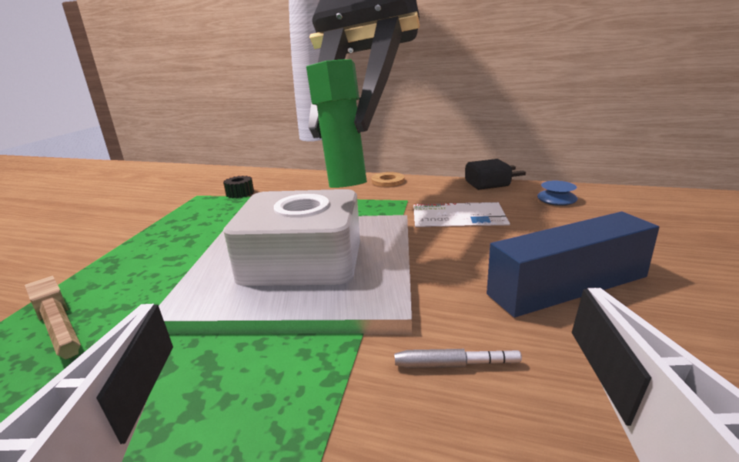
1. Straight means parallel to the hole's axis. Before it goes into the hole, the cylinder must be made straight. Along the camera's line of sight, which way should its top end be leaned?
Toward the camera
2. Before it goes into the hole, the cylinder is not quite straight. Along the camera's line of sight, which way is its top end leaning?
Away from the camera
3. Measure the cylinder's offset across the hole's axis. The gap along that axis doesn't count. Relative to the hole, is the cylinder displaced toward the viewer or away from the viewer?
Toward the viewer
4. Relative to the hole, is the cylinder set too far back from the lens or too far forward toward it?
Too far forward toward the lens, 7.1 mm.
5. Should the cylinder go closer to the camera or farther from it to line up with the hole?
Farther
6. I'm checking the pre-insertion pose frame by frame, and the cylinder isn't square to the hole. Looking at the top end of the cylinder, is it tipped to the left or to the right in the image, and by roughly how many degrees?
To the left, about 3.0°
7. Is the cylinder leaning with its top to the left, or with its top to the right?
Top to the left
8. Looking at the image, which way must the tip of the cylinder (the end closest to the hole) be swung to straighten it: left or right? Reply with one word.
left
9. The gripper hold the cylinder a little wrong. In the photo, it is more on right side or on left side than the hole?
Right side
